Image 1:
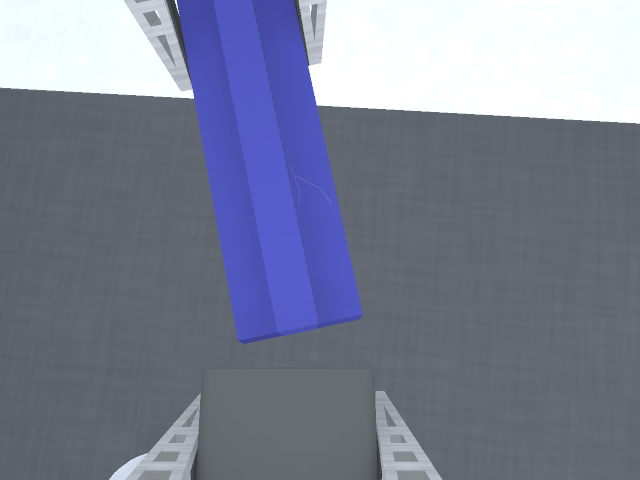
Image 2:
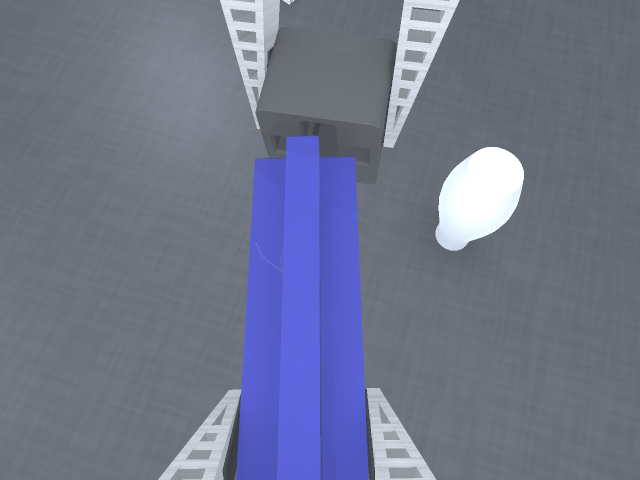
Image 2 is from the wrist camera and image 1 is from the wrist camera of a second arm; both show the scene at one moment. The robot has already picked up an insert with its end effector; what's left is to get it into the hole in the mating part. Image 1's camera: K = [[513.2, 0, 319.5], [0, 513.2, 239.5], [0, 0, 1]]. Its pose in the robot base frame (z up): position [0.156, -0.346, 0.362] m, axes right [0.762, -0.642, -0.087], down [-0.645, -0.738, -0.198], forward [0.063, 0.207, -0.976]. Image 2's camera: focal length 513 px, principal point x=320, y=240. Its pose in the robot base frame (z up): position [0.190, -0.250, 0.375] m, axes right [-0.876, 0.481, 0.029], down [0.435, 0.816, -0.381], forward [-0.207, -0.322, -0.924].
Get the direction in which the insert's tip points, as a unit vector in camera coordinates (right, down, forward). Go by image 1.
[0.20, 0.97, -0.16]
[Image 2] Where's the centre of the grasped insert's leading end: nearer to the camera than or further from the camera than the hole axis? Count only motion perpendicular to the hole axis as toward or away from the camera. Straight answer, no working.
nearer
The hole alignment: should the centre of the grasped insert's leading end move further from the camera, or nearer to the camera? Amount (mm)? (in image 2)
further, 6 mm
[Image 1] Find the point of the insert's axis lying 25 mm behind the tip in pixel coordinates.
x=284, y=244
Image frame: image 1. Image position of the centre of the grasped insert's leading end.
x=302, y=331
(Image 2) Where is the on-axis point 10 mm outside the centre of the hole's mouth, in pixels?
x=315, y=174
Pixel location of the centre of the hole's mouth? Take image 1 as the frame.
x=292, y=367
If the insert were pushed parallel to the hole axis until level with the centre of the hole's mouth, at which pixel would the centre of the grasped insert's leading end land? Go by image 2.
x=311, y=140
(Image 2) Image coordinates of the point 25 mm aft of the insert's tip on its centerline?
x=305, y=227
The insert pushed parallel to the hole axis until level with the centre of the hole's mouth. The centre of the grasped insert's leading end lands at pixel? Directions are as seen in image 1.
x=302, y=367
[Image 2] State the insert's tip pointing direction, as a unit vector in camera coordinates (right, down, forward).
[-0.01, -0.90, 0.43]
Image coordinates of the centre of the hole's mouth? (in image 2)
x=320, y=150
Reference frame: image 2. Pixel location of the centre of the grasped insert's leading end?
x=305, y=163
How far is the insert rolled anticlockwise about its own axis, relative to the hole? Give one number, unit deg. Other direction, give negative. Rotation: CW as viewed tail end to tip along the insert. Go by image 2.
-1
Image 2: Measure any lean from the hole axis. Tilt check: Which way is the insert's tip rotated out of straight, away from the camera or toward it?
The tip is rotated 7° away from the camera.
